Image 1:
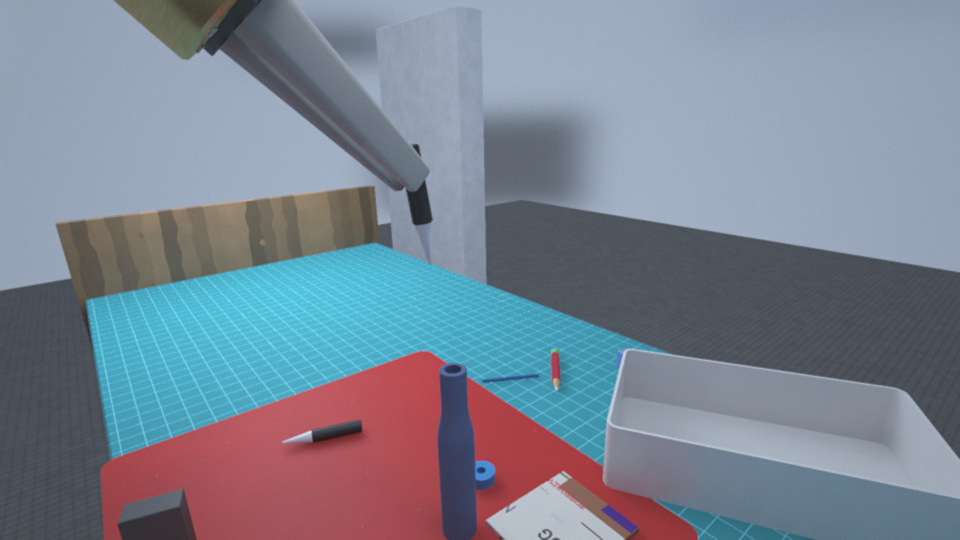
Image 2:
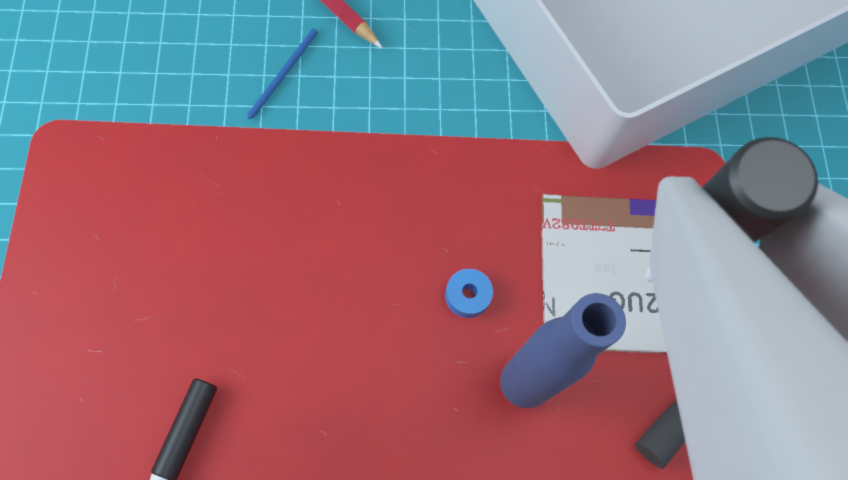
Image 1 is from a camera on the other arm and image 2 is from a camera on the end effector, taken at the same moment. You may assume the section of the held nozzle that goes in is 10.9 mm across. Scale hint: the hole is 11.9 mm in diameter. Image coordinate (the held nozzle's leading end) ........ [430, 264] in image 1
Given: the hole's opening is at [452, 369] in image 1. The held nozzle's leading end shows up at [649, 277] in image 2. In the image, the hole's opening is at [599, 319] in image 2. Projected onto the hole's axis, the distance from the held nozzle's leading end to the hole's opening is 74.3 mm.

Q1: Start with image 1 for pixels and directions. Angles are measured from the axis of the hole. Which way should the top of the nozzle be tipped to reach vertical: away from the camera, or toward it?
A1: toward

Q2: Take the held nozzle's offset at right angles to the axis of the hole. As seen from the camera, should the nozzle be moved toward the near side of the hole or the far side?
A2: near

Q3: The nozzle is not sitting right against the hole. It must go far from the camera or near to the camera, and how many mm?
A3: Near to the camera, by 3.0 mm.

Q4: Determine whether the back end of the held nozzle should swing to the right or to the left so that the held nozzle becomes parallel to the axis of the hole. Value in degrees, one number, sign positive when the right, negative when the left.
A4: 7

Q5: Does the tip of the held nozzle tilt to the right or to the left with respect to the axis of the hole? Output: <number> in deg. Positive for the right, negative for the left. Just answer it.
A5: 7
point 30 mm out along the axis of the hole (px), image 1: [451, 329]
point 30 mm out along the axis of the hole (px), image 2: [626, 296]
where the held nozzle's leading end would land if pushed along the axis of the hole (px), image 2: [575, 340]
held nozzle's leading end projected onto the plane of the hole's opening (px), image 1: [436, 368]

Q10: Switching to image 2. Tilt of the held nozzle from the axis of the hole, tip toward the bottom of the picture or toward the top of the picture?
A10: up

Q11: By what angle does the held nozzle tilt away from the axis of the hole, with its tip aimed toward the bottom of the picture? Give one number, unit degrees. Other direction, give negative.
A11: -5
